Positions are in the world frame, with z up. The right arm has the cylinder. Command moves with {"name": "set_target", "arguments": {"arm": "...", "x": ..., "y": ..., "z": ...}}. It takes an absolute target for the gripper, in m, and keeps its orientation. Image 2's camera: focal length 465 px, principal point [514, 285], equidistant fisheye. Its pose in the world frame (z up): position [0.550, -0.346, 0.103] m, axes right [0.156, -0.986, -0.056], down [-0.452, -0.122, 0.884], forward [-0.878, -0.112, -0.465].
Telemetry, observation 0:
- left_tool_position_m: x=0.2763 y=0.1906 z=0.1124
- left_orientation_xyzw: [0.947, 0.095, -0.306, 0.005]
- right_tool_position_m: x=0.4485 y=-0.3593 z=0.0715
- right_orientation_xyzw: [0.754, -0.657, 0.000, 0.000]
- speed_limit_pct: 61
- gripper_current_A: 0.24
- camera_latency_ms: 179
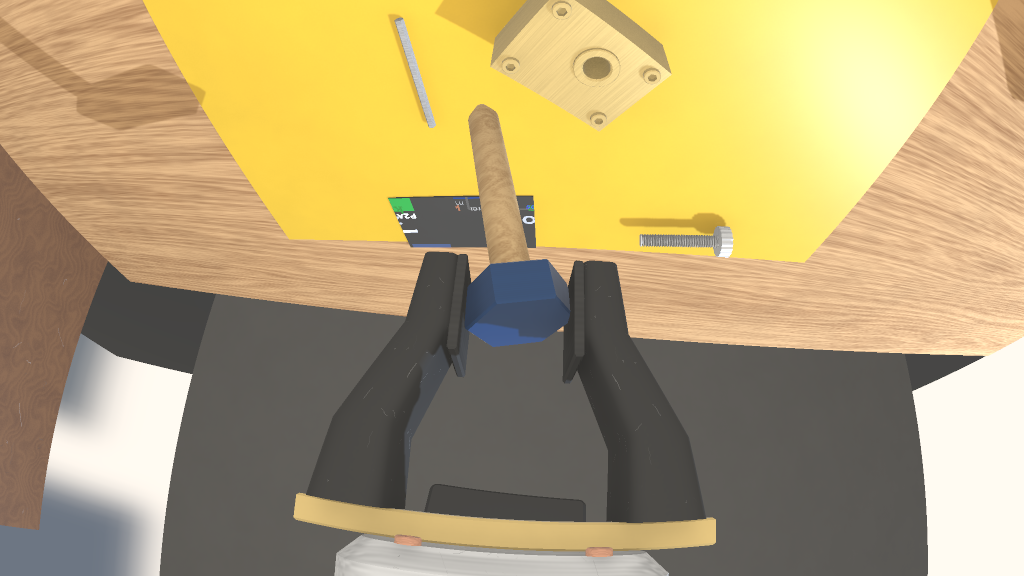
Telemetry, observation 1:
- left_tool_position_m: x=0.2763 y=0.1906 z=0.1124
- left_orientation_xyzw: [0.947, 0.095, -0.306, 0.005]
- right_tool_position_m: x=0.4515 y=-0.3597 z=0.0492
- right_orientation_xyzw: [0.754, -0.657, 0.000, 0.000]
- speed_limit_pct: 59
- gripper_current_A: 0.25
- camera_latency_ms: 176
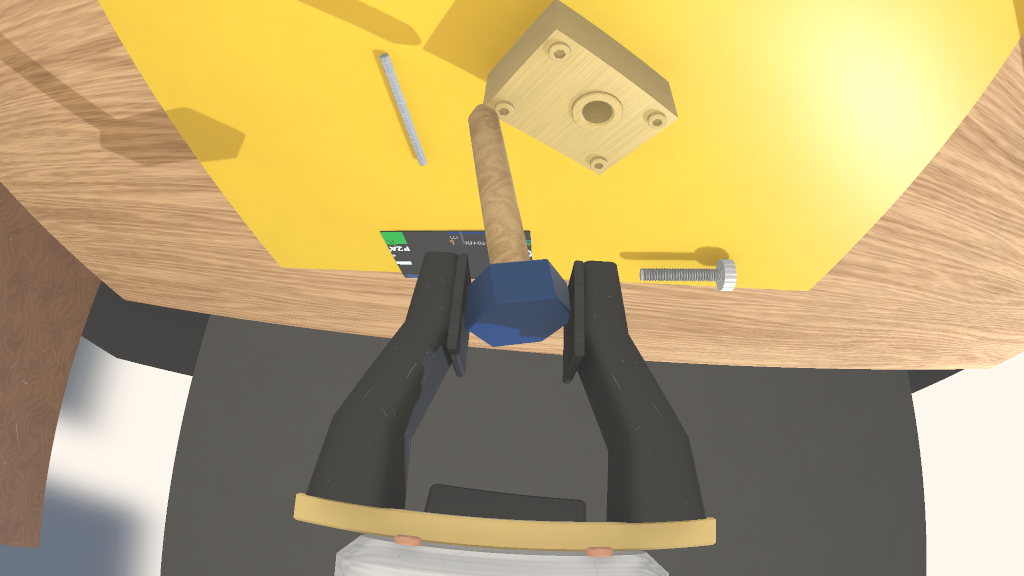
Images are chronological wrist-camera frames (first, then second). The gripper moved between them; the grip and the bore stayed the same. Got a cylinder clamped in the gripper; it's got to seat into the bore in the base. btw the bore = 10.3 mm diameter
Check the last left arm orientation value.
[0.947, 0.095, -0.306, 0.005]
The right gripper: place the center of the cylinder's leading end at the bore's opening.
{"name": "set_target", "arguments": {"arm": "right", "x": 0.4575, "y": -0.3981, "z": 0.0486}}
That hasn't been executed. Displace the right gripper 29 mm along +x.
{"name": "set_target", "arguments": {"arm": "right", "x": 0.4805, "y": -0.3597, "z": 0.0492}}
